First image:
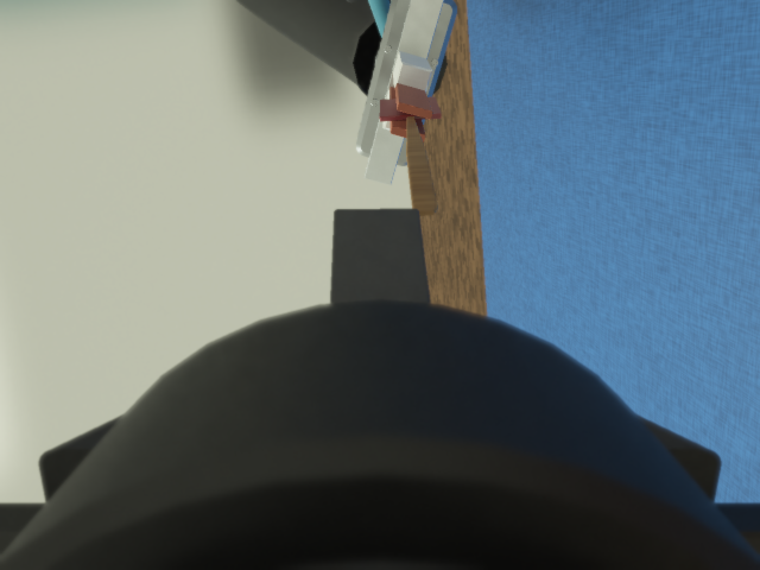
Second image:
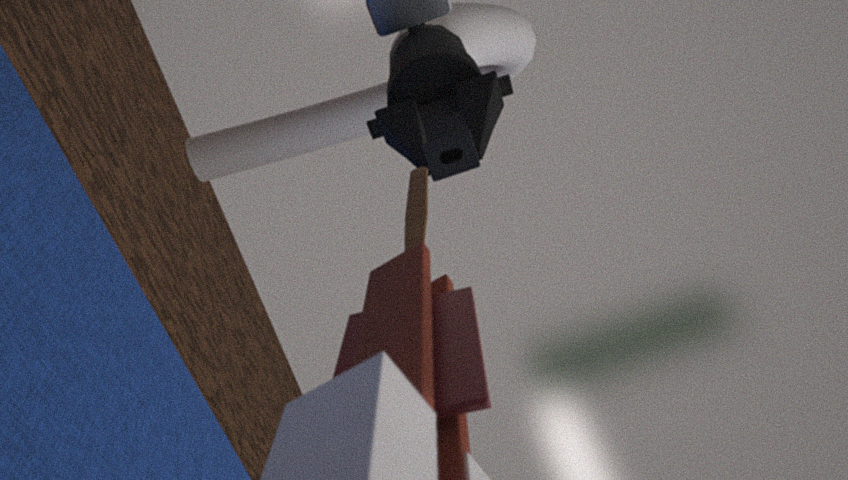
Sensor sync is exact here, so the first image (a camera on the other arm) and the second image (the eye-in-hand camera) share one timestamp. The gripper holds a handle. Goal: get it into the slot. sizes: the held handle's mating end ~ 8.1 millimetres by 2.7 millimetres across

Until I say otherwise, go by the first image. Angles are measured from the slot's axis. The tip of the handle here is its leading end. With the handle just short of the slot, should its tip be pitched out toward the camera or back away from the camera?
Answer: Back away from the camera
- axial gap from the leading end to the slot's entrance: 11.0 mm
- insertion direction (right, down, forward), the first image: [0.03, 0.71, -0.70]
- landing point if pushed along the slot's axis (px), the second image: [420, 169]
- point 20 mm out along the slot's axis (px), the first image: [374, 191]
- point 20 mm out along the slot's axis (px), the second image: [450, 154]
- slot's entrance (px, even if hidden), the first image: [376, 233]
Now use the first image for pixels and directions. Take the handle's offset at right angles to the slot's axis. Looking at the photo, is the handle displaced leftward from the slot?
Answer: No
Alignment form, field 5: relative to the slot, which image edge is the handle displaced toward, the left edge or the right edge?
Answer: Right edge
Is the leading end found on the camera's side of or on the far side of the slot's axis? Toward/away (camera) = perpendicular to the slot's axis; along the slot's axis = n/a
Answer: far side
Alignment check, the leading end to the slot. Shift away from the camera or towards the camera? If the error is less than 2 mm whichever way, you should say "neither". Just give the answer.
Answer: towards
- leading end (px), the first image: [426, 213]
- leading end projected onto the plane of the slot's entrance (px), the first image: [429, 236]
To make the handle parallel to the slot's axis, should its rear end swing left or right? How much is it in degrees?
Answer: 1 deg left
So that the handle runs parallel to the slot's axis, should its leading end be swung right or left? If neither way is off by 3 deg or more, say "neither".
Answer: neither
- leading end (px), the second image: [419, 169]
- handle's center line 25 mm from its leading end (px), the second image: [418, 185]
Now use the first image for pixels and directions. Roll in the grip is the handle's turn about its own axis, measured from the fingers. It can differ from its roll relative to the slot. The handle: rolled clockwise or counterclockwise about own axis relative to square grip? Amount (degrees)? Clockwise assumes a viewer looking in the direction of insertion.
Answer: 18 deg clockwise
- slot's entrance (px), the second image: [451, 155]
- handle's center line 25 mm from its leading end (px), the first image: [421, 185]
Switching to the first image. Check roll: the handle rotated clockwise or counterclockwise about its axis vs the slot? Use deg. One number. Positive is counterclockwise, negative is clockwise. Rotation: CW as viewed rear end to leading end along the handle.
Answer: -4
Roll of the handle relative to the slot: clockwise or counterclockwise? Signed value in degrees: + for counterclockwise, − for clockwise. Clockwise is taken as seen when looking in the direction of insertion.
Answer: -4
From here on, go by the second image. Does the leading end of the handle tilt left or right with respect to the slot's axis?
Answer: left
